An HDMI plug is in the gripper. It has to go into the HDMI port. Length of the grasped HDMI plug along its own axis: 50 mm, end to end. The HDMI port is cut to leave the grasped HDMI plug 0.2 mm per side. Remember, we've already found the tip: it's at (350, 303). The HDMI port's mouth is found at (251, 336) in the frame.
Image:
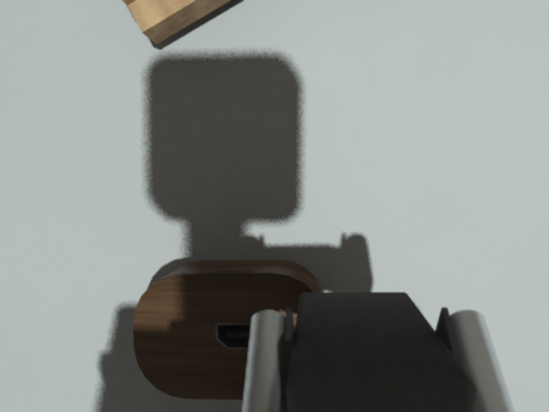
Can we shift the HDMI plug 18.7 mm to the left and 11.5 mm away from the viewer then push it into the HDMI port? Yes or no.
Yes. It's already straight, so go ahead.
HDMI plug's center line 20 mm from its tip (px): (359, 340)
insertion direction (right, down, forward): [0.09, -0.06, 0.99]
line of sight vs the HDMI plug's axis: 16°
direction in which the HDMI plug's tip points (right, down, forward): [0.10, -0.06, 0.99]
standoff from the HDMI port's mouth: 6.6 mm
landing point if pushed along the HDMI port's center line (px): (347, 295)
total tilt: 0°
